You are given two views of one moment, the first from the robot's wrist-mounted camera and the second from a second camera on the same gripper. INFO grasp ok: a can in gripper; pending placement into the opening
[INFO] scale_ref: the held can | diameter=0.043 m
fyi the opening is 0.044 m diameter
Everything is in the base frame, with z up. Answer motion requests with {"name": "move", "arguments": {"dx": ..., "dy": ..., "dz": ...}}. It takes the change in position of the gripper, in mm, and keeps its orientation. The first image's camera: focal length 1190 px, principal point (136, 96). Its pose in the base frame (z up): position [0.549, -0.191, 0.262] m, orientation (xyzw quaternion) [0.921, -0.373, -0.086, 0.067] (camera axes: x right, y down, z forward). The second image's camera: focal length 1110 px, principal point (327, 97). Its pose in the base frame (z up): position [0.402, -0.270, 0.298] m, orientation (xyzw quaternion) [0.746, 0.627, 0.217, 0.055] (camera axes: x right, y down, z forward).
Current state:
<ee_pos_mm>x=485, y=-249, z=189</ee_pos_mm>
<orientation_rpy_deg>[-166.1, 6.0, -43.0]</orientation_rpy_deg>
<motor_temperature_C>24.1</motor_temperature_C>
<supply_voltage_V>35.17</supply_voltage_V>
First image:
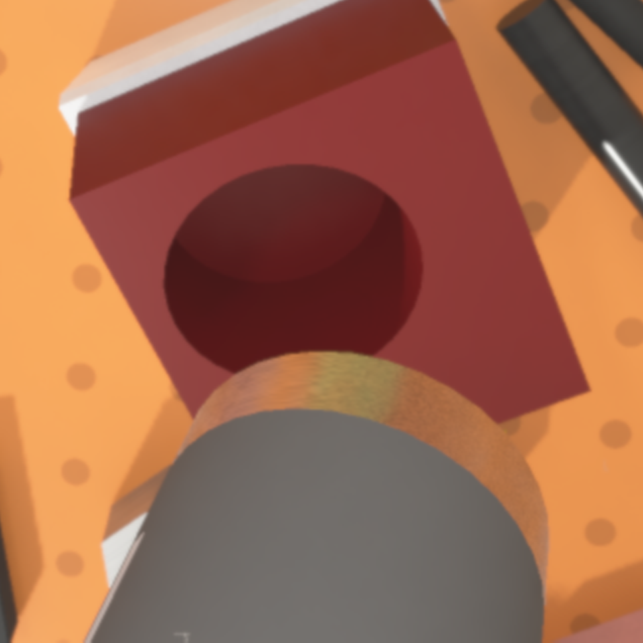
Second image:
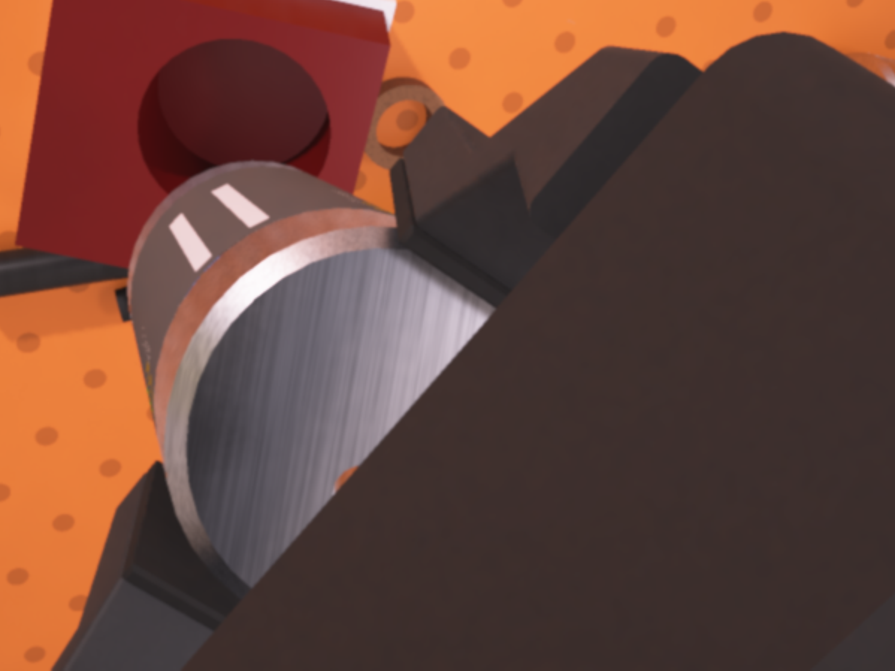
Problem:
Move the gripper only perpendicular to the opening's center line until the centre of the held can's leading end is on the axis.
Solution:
{"name": "move", "arguments": {"dx": -7, "dy": -7, "dz": -2}}

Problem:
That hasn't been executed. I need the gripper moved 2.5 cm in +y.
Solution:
{"name": "move", "arguments": {"dx": 0, "dy": 25, "dz": 0}}
